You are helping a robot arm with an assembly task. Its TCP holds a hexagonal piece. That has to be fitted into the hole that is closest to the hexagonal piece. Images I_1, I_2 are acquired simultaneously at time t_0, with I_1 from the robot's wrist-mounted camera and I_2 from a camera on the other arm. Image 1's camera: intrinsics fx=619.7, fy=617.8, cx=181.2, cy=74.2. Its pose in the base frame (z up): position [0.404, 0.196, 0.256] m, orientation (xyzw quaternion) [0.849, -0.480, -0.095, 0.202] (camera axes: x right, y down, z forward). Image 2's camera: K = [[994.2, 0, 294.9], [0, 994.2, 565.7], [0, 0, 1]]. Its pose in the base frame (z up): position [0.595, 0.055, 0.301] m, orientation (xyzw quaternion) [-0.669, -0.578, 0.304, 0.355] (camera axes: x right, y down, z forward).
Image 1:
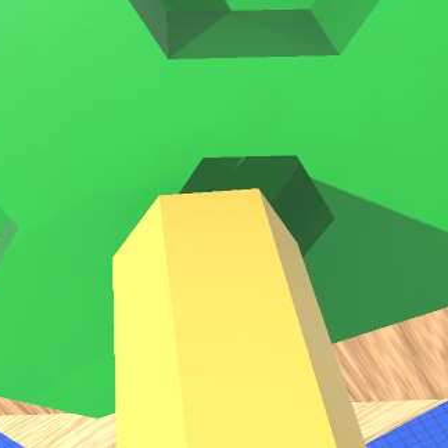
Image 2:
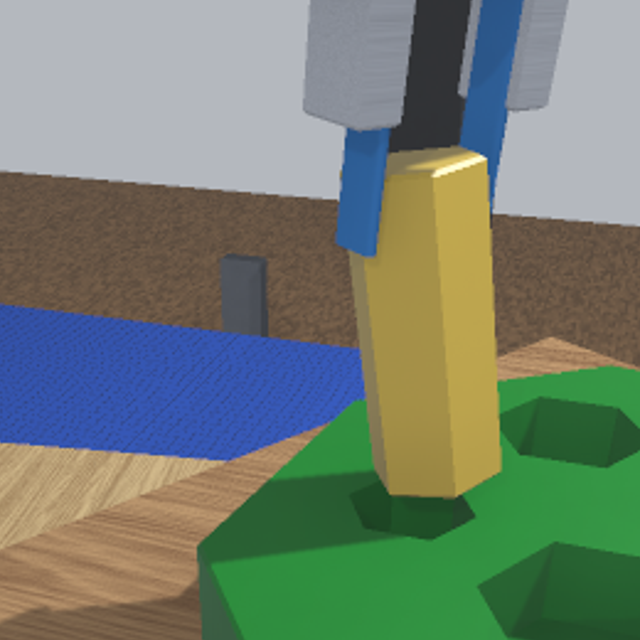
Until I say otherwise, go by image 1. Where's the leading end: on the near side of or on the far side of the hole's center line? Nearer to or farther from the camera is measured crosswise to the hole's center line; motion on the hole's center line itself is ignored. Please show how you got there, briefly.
Image 1: leading end at (205, 246), hole at (247, 221)
Image 2: leading end at (436, 472), hole at (411, 505)
Let g be the gap along the axis, d the offset away from image 1's camera, and s the offset to the right in image 1
s ≈ -10.1 mm
In image 1 it looks 3.7 mm out along the axis: 0.64 g + 0.77 d + 0.04 s = 3.7
In image 2 it looks 6.9 mm across the axis (right is positive): -0.83 d - 0.56 s = 6.9
Solving: g = 8.2 mm, d = -1.5 mm
Answer: Near side

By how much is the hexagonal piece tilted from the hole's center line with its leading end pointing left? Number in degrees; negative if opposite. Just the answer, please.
3

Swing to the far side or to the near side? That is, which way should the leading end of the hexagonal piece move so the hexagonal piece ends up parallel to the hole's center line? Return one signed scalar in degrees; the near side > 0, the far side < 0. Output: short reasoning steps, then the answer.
Leading end at (205, 246)
30 mm back along its center line: (229, 375)
If it were straight, that would be at (217, 361)
The difference has a component of 17.4 px to the far side
At about 3.87 px/mm, that's 17.4 / 3.87 = 4.5 mm
Its back end leans asin(4.5 / 30) = 9° that way, so its leading end points to the near side
Answer: -9

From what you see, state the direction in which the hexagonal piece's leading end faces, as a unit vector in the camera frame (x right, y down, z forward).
[-0.11, -0.55, 0.83]

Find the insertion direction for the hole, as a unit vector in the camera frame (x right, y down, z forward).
[-0.03, -0.43, 0.90]

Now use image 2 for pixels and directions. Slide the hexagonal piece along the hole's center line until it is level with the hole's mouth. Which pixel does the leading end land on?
(434, 495)

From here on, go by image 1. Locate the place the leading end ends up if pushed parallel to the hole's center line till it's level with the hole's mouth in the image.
(203, 221)

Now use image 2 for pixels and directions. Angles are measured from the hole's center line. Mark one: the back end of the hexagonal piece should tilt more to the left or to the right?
right

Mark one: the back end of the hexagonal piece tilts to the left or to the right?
left
